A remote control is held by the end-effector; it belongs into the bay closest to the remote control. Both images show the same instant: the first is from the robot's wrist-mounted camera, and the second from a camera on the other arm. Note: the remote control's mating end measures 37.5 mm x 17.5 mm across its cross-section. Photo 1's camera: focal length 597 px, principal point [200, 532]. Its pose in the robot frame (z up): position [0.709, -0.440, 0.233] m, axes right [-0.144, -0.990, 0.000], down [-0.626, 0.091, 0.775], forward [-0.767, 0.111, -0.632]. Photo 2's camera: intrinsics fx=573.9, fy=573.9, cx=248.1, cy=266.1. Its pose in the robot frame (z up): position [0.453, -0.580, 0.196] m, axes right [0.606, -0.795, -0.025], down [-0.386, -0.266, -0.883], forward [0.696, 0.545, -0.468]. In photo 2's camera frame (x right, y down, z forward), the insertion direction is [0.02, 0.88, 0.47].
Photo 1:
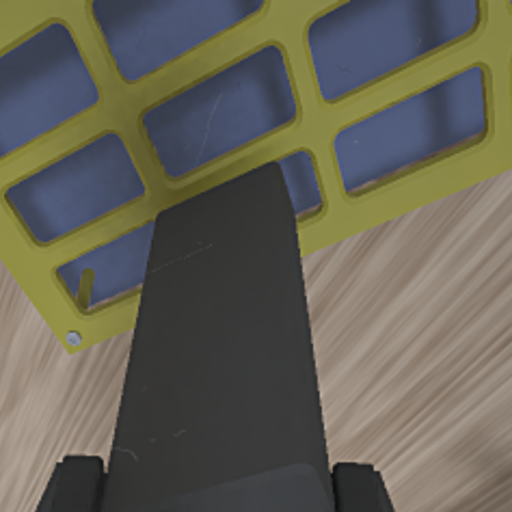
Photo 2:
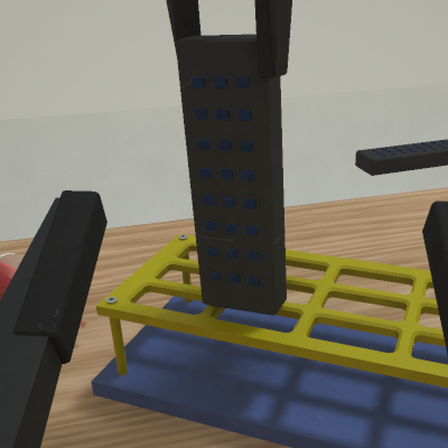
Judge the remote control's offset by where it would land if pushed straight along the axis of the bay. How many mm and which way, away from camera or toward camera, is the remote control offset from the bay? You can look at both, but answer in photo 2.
6.0 mm away from the camera.
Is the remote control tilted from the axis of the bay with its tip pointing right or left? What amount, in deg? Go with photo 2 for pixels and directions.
Right, 2°
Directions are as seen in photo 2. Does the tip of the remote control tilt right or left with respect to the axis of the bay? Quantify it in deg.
Right, 2°
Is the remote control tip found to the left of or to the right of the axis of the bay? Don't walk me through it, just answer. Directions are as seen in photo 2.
Left
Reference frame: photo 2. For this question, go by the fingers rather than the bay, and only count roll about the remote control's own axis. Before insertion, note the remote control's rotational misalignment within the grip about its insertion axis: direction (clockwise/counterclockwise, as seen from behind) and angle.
Counterclockwise, 24°
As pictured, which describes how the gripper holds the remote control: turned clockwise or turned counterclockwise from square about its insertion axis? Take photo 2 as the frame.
It's held turned counterclockwise from square.
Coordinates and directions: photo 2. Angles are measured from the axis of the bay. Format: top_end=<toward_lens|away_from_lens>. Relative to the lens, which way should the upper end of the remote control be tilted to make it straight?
top_end=toward_lens
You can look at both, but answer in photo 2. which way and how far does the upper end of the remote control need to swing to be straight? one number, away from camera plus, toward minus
-2°
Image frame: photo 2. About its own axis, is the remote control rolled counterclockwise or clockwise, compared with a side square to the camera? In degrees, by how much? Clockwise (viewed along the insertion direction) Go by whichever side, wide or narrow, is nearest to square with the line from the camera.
Clockwise, 24°
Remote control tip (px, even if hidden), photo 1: [225, 216]
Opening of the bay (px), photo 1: [253, 211]
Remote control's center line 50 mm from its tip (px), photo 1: [222, 310]
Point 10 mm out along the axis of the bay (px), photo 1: [255, 227]
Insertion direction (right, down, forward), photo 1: [0.00, -0.77, 0.63]
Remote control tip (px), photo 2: [244, 301]
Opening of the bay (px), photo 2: [256, 313]
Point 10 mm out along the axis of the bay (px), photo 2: [256, 295]
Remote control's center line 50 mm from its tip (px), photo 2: [237, 201]
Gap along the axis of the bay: 2.9 mm
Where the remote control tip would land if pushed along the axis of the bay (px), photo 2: [244, 307]
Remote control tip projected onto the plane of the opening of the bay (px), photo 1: [224, 211]
